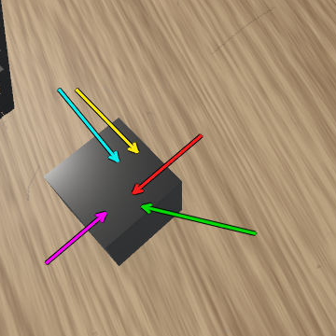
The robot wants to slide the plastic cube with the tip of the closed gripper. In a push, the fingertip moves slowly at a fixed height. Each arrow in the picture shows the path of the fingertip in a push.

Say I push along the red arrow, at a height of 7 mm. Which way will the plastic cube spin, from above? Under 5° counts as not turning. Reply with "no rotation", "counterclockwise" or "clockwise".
no rotation
